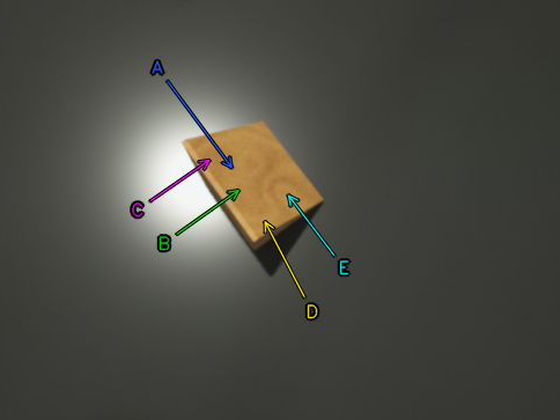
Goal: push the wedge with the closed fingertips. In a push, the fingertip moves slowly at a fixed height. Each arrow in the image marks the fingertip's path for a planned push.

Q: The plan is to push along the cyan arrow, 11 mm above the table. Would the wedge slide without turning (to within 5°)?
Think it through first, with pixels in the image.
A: The push goes from (334, 255) to (288, 195).
In the image, it goes mostly up.
The center of mass is at (248, 185).
The push's line passes right of the center of mass.
Pushing up, right of the center of mass, turns it counterclockwise.
Answer: No.
